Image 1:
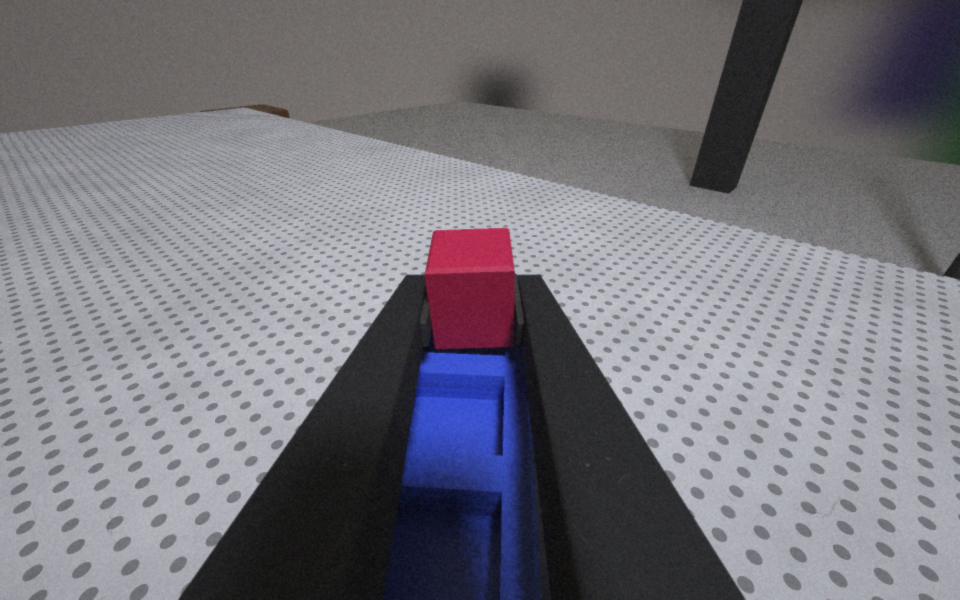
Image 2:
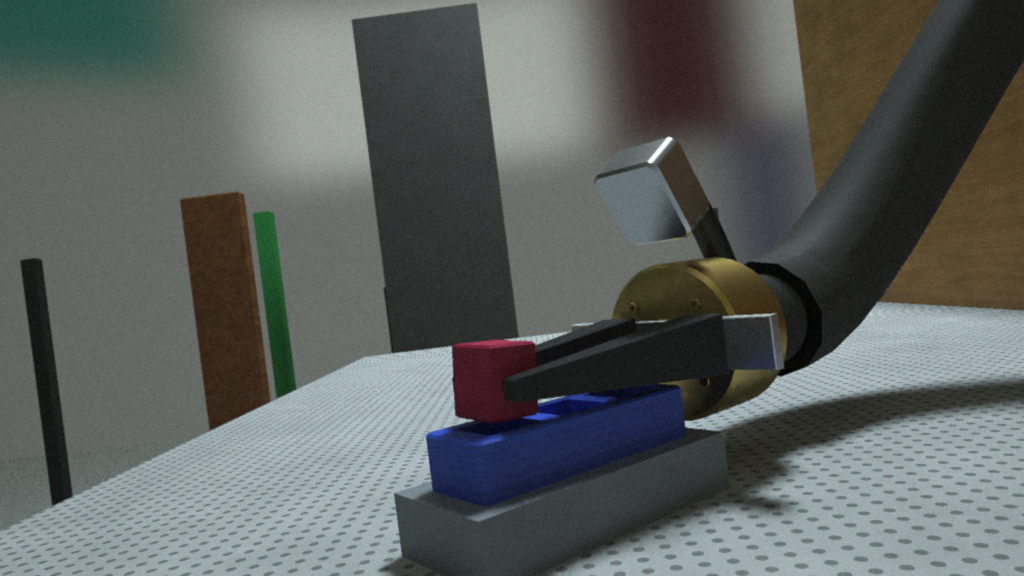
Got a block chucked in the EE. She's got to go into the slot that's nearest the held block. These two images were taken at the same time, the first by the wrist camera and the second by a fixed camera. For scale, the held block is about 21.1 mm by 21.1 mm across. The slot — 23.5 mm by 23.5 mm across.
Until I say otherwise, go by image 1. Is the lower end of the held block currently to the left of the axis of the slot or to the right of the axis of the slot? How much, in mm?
2.6 mm right
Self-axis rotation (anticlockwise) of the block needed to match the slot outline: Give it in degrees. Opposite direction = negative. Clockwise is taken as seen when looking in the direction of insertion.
-4
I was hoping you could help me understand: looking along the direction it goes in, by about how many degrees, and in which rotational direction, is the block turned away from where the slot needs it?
4° counterclockwise
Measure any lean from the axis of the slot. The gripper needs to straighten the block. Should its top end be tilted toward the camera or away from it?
away
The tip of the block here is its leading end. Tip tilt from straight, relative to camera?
4° away from the camera.
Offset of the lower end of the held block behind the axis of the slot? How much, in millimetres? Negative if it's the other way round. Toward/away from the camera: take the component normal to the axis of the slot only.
-1.9
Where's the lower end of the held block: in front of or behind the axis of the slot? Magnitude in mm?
1.9 mm in front
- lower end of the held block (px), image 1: (474, 325)
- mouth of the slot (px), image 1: (466, 328)
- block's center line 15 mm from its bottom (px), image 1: (472, 282)
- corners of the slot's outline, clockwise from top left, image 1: (433, 304), (505, 307), (504, 355), (420, 352)
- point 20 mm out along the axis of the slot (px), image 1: (464, 269)
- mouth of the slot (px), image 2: (498, 425)
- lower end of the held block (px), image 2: (496, 416)
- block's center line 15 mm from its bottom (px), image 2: (494, 374)
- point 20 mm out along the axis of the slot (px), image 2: (491, 368)
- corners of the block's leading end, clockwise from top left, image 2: (458, 417), (500, 410), (534, 415), (493, 423)
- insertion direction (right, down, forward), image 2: [0.12, 0.99, 0.01]
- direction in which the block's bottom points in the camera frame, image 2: [0.05, 1.00, -0.01]
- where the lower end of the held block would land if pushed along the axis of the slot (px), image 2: (497, 423)
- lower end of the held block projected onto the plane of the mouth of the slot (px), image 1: (475, 331)
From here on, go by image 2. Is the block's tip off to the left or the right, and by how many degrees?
The left, 4°
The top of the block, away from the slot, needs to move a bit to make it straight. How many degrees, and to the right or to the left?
4° to the left
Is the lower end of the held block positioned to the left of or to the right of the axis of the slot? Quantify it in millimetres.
0.2 mm left
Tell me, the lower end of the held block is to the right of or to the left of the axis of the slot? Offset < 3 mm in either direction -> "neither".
neither
